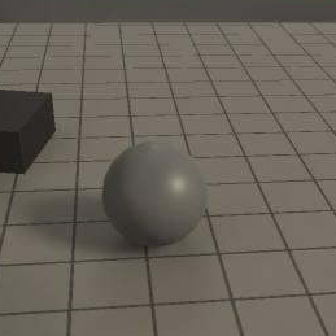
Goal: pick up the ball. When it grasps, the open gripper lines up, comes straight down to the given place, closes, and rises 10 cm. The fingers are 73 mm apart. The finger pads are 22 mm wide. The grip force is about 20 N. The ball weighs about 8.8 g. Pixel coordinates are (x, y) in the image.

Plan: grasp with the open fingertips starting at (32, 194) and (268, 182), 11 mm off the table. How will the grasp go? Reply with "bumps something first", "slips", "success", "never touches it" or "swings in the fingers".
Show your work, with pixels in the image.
Way in: clear.
The fingers overlap it by 19 mm from their tips.
Width at the pads: 29 mm
Once gripped, the pads press on it head-on.
Weight: about 8.8 g
Center of mass: (155, 194), 8 mm horizontally from the middle of where it's gripped
The pads can hold that.
Answer: success
